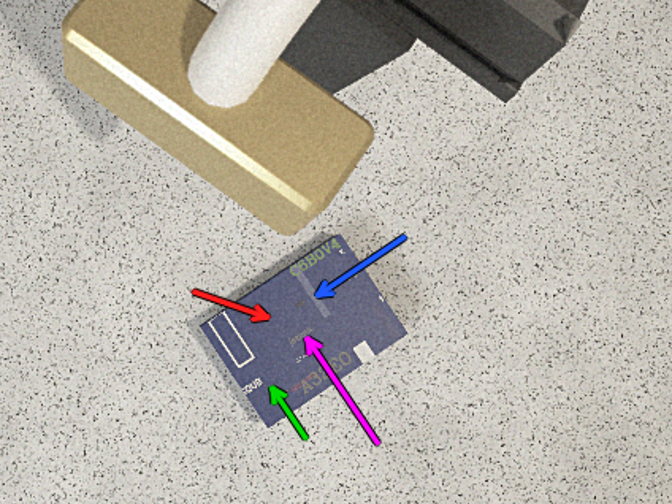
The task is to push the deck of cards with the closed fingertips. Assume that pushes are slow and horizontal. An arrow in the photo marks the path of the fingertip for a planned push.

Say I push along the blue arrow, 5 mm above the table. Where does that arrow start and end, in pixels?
From [403, 237] to [318, 295]

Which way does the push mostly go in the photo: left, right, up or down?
left

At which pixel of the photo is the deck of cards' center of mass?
[301, 329]

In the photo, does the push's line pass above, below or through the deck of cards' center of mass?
Above it

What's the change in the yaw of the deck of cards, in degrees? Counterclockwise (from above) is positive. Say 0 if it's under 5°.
11
